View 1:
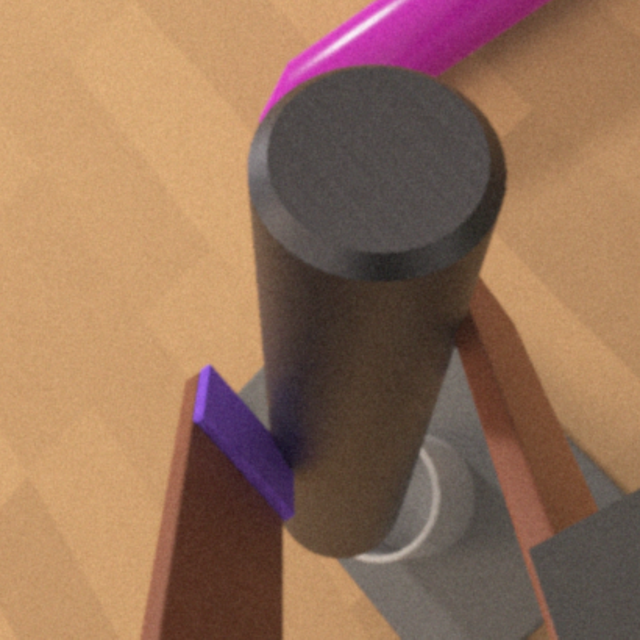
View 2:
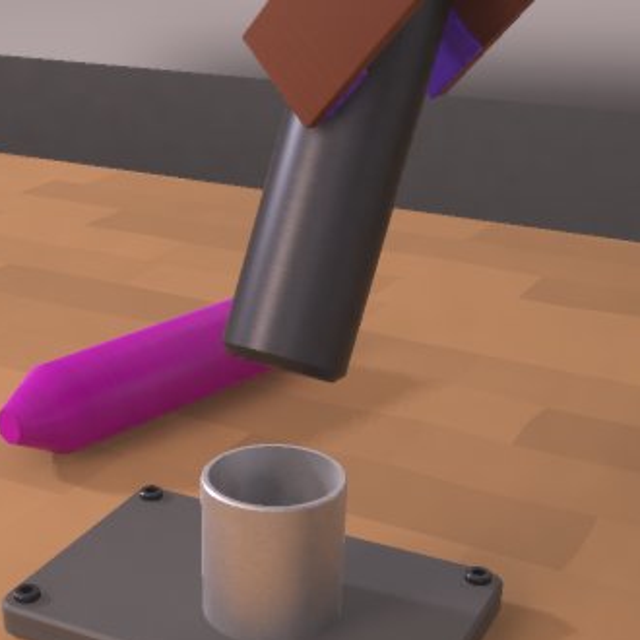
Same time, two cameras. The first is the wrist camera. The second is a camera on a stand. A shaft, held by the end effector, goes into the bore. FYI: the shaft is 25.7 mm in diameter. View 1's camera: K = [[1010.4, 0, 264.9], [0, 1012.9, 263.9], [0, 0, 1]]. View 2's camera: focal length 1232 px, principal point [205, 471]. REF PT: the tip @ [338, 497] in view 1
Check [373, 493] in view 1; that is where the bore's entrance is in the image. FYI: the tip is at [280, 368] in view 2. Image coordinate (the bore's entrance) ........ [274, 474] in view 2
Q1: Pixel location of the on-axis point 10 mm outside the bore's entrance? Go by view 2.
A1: [274, 431]

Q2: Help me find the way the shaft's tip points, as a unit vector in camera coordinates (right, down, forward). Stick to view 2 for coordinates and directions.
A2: [-0.27, 0.96, 0.08]

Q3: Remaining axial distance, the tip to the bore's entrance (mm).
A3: 24.1 mm

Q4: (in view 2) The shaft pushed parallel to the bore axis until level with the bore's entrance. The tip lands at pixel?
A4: [278, 476]

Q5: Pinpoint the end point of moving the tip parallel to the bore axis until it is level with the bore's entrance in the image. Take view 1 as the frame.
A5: [376, 497]

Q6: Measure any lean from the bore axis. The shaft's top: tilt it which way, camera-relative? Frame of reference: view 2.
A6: Toward the camera.

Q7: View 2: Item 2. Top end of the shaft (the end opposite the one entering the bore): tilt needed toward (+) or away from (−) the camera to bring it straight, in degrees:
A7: 23°

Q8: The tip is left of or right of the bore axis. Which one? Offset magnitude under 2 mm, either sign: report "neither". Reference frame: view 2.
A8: neither

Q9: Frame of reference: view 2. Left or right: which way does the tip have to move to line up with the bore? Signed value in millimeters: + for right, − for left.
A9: -0.9

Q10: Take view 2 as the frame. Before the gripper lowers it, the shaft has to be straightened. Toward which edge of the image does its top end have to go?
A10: Left

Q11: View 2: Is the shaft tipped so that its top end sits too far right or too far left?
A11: right

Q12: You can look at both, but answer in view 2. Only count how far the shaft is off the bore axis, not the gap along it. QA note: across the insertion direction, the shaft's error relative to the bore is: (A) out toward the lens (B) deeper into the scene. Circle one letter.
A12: A

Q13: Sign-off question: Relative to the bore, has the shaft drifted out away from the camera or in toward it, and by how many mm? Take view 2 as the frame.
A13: In toward the camera, 0.8 mm
